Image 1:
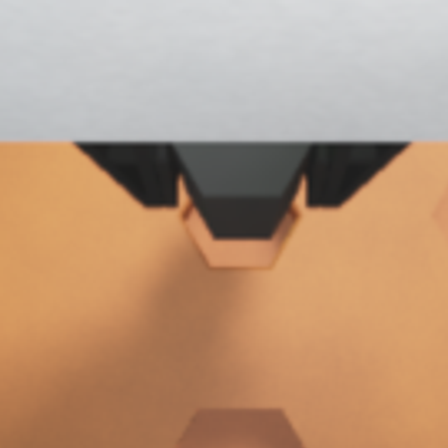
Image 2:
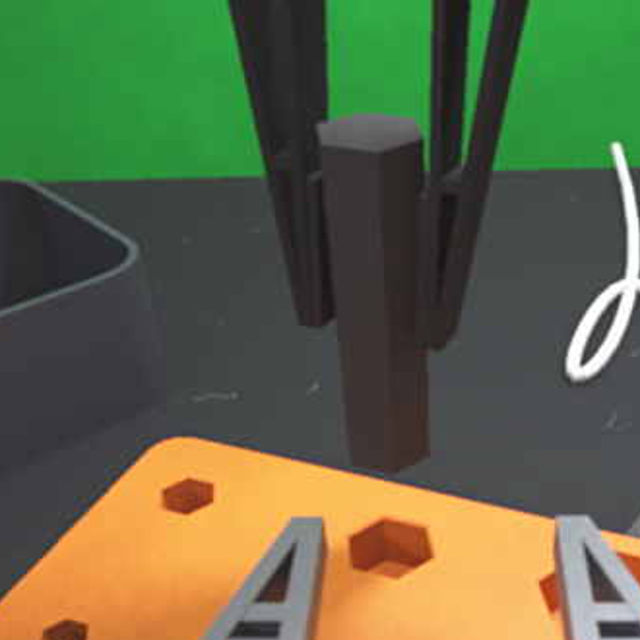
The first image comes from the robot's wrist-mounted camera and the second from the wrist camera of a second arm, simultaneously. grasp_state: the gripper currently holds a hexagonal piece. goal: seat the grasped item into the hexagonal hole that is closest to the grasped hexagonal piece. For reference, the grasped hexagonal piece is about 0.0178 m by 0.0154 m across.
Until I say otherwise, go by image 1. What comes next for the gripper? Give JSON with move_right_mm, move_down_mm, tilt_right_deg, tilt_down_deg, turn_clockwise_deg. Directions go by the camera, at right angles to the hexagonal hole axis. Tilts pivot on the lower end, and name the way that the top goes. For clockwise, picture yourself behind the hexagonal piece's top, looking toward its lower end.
{"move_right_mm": -0.4, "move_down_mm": 0.8, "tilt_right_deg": 0, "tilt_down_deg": 0, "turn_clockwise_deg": 0}
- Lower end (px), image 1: [242, 192]
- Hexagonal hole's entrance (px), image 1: [240, 215]
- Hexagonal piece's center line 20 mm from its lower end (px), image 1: [242, 175]
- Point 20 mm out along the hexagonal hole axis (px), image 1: [240, 202]
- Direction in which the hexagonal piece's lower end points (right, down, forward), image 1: [0.00, 0.14, 0.99]
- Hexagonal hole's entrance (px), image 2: [389, 545]
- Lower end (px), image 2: [387, 447]
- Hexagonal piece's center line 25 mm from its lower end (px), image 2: [381, 334]
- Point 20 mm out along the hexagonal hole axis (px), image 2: [385, 474]
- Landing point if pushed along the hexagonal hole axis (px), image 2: [392, 543]
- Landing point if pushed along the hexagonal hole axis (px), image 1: [242, 210]
